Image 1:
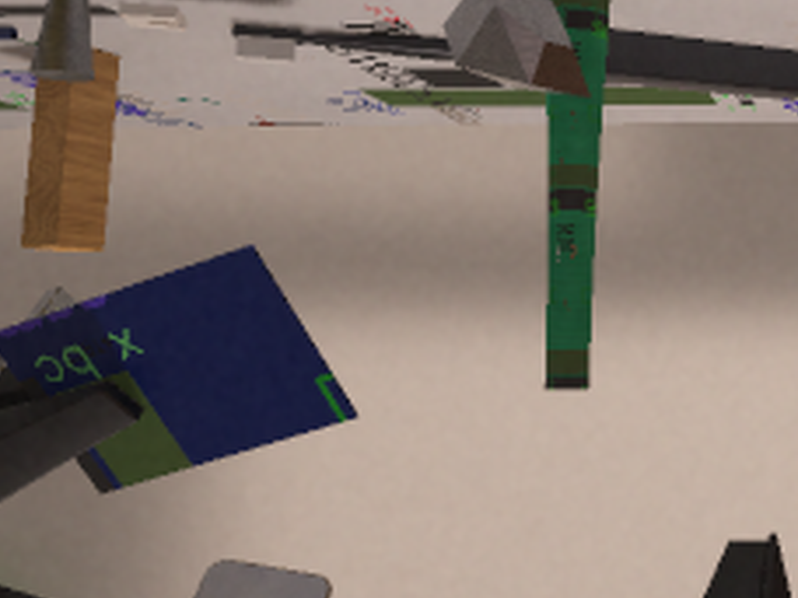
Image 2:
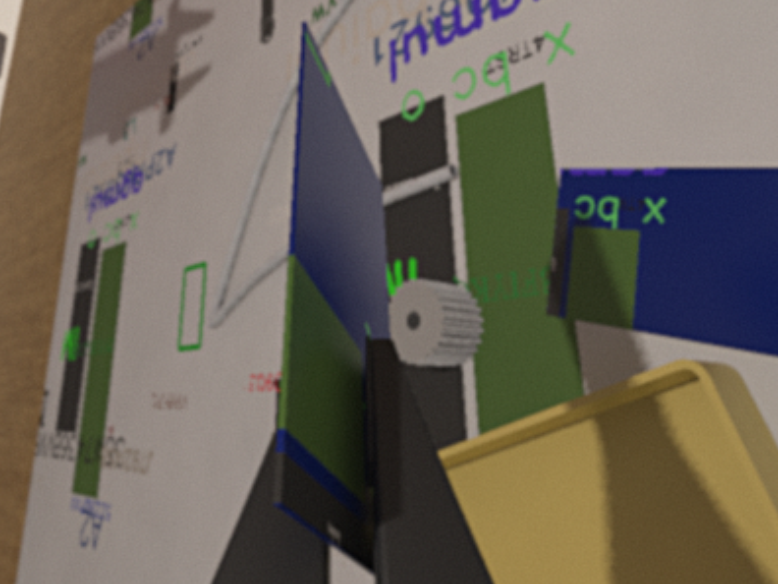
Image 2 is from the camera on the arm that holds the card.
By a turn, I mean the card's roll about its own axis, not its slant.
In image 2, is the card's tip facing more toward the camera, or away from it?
away
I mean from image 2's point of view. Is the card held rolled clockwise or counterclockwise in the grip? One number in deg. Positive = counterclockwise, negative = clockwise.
18
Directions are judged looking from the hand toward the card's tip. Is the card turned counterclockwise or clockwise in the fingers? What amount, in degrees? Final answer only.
counterclockwise, 18°
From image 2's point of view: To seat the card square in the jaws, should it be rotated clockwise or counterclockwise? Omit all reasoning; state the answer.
clockwise
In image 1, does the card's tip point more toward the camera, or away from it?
toward
